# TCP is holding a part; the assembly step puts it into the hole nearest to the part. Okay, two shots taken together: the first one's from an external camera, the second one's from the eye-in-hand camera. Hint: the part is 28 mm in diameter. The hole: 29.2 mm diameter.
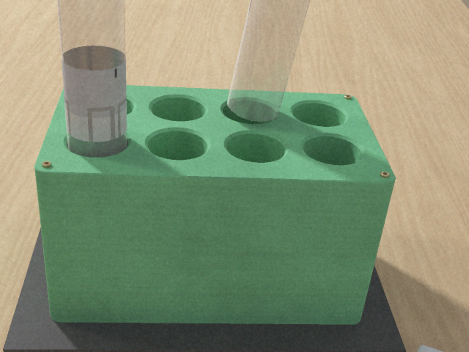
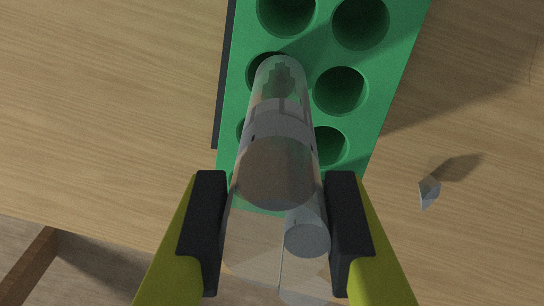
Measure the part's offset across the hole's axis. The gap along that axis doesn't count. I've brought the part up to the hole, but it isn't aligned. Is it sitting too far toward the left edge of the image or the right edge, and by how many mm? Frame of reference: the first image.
The right edge, 1 mm

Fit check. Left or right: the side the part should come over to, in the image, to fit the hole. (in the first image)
Left

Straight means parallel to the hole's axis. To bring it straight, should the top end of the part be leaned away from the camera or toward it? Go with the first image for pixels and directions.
Lean it 2 degrees away from the camera.

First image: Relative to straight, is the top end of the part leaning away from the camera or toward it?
It leans 2 degrees toward the camera.

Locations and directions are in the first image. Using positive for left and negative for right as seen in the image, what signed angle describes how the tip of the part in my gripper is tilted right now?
8°

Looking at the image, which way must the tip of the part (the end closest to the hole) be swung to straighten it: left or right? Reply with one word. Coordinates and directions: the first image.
right

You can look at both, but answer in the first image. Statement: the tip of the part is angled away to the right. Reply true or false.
false

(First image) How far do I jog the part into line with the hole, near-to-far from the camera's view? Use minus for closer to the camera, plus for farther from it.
+4 mm

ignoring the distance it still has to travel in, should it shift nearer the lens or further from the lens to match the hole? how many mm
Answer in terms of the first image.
further from the lens, 4 mm

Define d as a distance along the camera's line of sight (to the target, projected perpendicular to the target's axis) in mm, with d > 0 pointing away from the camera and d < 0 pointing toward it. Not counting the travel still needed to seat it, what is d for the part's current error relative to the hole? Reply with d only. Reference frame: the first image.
-4
